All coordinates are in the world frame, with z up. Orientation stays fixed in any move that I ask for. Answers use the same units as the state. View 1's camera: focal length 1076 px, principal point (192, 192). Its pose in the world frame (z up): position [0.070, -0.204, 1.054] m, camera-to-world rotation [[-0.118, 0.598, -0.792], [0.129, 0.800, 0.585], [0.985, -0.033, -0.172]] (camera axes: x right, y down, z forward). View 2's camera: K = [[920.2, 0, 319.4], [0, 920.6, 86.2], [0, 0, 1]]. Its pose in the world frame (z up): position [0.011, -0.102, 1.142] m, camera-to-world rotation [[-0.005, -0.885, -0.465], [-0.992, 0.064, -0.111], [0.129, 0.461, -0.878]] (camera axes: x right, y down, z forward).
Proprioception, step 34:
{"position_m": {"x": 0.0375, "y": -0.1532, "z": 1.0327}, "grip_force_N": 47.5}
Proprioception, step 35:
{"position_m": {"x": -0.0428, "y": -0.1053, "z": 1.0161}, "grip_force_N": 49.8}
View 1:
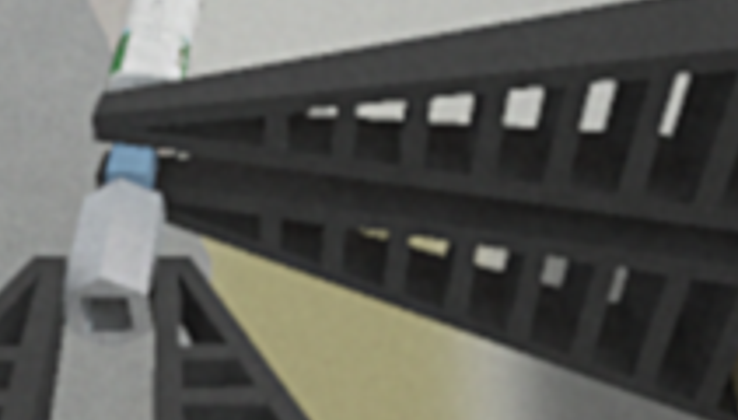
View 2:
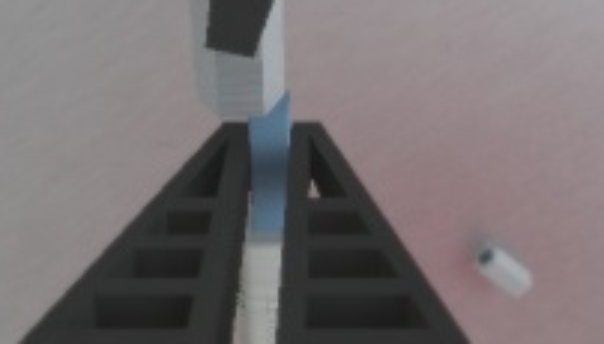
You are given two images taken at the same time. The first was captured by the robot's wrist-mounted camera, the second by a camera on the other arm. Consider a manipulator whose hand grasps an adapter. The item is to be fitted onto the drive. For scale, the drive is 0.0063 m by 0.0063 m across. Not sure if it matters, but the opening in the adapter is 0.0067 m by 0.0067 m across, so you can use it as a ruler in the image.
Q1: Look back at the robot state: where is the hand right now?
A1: {"x": -0.0428, "y": -0.1053, "z": 1.0161}

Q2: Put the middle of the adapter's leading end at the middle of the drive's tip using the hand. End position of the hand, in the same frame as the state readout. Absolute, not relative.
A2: {"x": -0.0431, "y": -0.1096, "z": 1.0171}
